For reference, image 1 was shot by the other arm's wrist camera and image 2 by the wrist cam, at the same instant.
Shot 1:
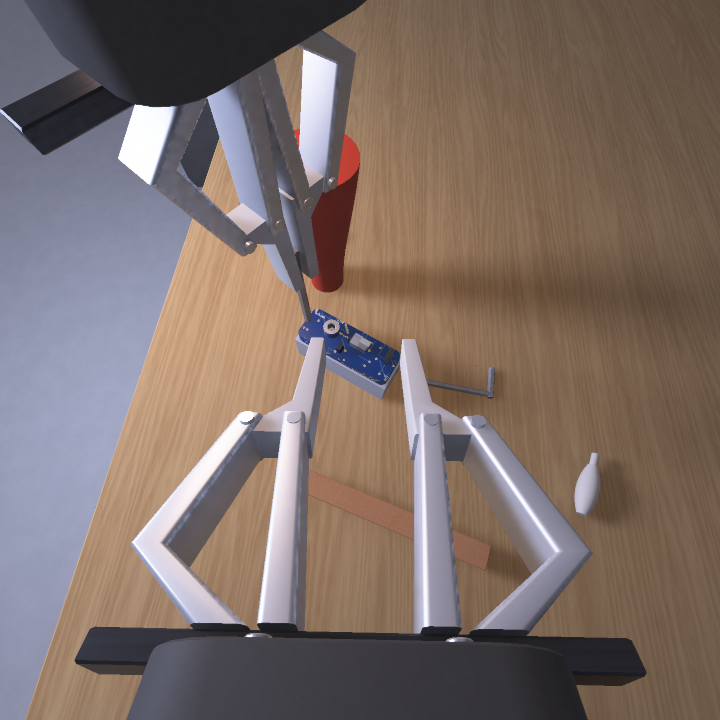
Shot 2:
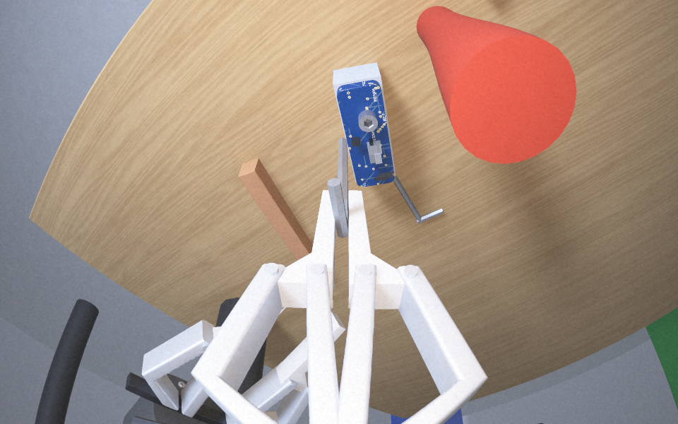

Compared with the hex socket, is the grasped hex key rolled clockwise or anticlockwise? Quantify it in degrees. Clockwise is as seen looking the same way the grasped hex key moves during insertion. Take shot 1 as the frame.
Hard to tell from this view: somewhere between 14 degrees clockwise and 16 degrees anticlockwise. I'd look again from closer, or from another side.

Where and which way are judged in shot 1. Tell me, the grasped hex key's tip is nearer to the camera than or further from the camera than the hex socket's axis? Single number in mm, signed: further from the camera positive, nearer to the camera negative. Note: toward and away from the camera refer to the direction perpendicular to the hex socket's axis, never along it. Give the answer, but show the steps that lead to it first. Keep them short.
Shot 1: tip at [308, 319], hex socket at [331, 326]
Shot 2: tip at [343, 141], hex socket at [368, 123]
Let g be the gap along the axis, d the offset away from shot 1's camera, and s the offset to the right in shot 1
s ≈ -15.1 mm
In shot 1 it looks 6.3 mm out along the axis: 0.46 g + 0.89 d + 0.05 s = 6.3
In shot 2 it looks 7.7 mm out along the axis: 0.47 g - 0.6 d + 0.64 s = 7.7
Solving: g = 28.4 mm, d = -6.7 mm
So: -6.7

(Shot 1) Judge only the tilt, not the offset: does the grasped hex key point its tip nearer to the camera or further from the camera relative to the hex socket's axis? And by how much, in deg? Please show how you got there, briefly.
Tip at [308, 319]
30 mm back along its center line: [302, 295]
If it were straight, that would be at [303, 295]
The difference has a component of 0.3 px nearer to the camera
At about 1.45 px/mm, that's 0.3 / 1.45 = 0.2 mm
Its tail end leans asin(0.2 / 30) = 0° that way
So: 0 degrees
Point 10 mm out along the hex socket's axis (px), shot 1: [330, 320]
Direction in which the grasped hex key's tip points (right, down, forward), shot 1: [-0.02, 0.37, 0.93]
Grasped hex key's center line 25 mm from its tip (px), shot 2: [342, 166]
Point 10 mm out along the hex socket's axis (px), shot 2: [369, 131]
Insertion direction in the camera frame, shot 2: [0.00, -0.67, 0.74]
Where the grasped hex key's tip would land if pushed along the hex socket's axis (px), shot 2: [342, 118]
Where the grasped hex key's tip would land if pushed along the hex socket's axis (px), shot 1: [312, 337]
